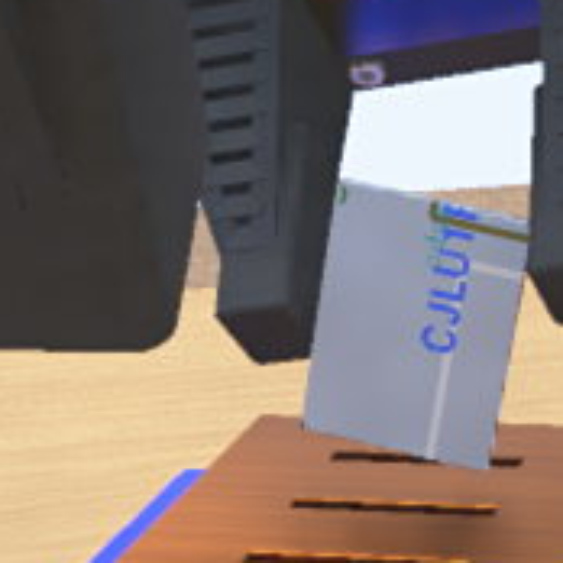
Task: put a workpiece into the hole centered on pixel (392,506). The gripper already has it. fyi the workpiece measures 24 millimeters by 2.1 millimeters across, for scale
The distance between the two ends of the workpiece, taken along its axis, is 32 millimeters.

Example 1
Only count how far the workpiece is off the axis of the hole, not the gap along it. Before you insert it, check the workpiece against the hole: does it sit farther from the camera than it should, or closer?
Farther
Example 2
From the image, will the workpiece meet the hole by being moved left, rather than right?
Yes
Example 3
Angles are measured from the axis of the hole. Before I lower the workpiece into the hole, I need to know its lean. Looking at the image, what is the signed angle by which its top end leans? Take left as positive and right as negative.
-12°
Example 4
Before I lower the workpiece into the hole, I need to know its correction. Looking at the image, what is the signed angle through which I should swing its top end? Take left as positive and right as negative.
12°
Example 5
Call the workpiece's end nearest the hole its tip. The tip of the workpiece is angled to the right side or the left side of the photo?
It is angled to the left side.
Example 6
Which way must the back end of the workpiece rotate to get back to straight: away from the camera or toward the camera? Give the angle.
Away from the camera, 2°
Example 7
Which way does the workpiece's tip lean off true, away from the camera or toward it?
Away
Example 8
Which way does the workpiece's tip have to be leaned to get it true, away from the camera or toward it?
Toward
